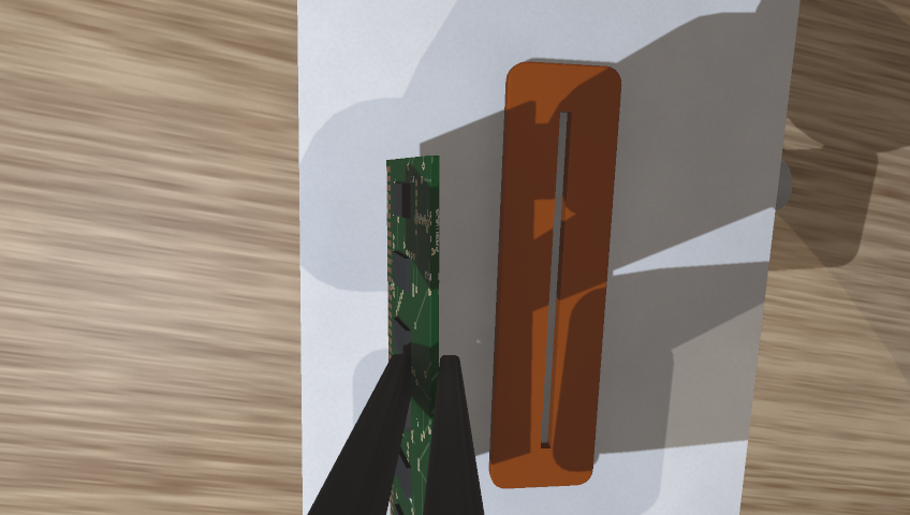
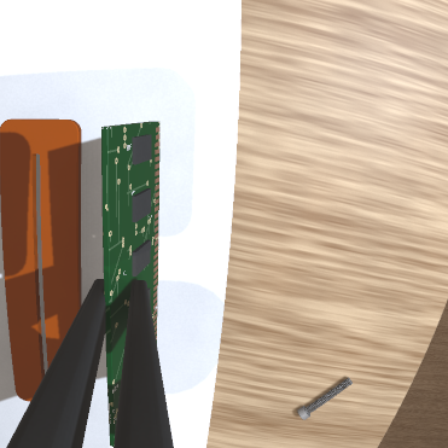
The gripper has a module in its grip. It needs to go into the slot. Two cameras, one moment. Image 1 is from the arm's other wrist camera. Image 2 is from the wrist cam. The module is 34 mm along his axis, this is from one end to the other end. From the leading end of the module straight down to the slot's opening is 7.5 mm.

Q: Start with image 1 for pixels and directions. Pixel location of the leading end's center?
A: [391, 346]
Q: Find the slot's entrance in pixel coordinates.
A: [555, 287]
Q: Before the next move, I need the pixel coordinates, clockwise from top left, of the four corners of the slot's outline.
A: [560, 114], [571, 115], [551, 445], [540, 445]
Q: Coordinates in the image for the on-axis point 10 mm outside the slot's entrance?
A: [568, 297]
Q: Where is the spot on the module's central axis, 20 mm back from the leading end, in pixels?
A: [413, 375]
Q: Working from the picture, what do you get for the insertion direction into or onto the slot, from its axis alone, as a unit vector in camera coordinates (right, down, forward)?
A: [-0.13, -0.16, 0.98]
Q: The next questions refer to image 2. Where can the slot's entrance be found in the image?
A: [38, 280]
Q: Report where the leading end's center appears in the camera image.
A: [155, 265]
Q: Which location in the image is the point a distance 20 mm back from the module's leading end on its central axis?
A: [130, 291]
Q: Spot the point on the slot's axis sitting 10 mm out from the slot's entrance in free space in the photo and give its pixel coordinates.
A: [27, 291]
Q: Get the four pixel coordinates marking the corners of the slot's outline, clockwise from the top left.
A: [32, 156], [40, 157], [49, 382], [42, 381]
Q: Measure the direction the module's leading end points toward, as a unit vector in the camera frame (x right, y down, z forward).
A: [0.35, -0.20, 0.92]
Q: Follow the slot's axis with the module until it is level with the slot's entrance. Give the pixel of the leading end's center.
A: [159, 257]
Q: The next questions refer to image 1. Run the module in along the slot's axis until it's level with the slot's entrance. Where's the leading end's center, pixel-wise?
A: [390, 336]
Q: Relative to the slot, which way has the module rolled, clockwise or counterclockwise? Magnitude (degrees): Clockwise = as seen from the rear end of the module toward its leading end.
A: 1 degree counterclockwise
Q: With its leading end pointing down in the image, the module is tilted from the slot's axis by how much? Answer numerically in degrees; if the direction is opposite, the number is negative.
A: 1
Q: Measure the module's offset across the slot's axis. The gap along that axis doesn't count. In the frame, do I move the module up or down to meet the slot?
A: up
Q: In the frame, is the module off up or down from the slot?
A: down
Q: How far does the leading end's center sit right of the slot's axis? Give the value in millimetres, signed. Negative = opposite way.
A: -41
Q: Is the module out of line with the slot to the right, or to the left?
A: left
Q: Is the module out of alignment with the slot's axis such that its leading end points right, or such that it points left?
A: Left
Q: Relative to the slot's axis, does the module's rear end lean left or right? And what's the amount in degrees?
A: 11 degrees right
